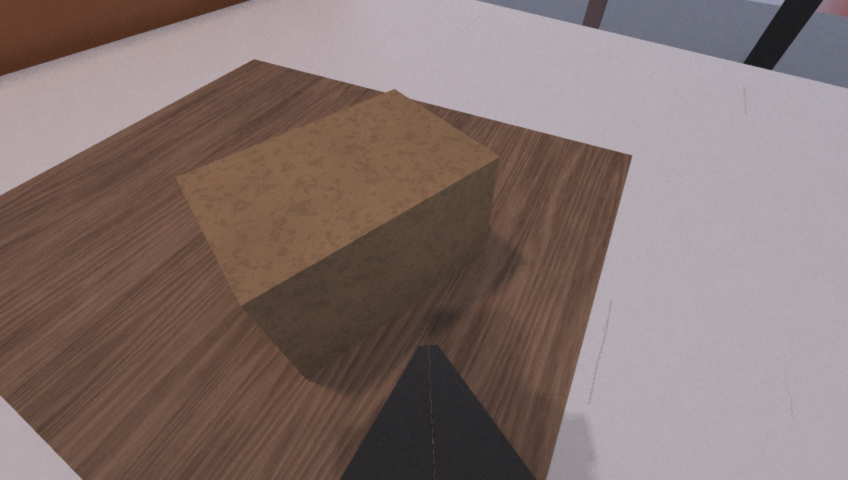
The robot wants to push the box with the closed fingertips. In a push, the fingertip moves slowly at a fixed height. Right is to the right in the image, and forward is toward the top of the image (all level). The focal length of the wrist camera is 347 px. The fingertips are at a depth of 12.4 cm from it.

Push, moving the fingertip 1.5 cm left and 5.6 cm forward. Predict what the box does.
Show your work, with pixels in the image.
The push goes from [428, 355] to [394, 236].
In the image, it goes mostly up.
The center of mass is at [354, 221]. Projected to the push's height, it's at [352, 215].
The push's line passes right of the center of mass.
Pushing up, right of the center of mass, turns it counterclockwise.
Answer: It slides, and turns counterclockwise by about 10° (seen from above).

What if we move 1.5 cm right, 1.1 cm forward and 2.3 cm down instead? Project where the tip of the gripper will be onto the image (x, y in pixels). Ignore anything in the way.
[464, 350]

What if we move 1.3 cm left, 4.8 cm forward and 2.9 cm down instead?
[403, 285]
